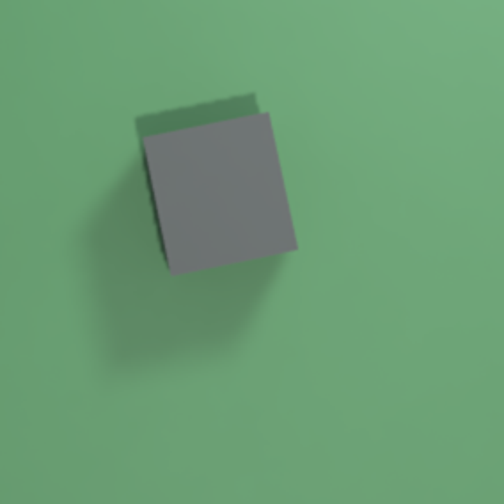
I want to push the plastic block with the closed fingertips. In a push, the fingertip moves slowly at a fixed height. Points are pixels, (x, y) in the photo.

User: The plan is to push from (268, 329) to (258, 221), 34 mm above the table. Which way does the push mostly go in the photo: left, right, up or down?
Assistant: up

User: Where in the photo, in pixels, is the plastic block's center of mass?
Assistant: (218, 195)

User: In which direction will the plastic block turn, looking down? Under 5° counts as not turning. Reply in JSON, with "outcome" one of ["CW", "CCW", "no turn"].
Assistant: {"outcome": "CCW"}
